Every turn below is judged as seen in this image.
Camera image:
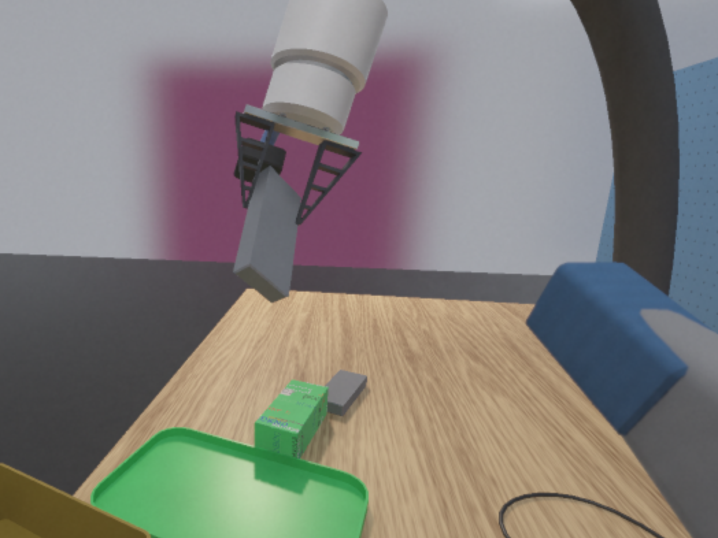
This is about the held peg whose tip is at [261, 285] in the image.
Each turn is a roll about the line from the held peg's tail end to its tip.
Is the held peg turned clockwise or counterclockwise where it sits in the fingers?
clockwise
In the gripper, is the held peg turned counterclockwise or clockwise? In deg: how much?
clockwise, 31 degrees
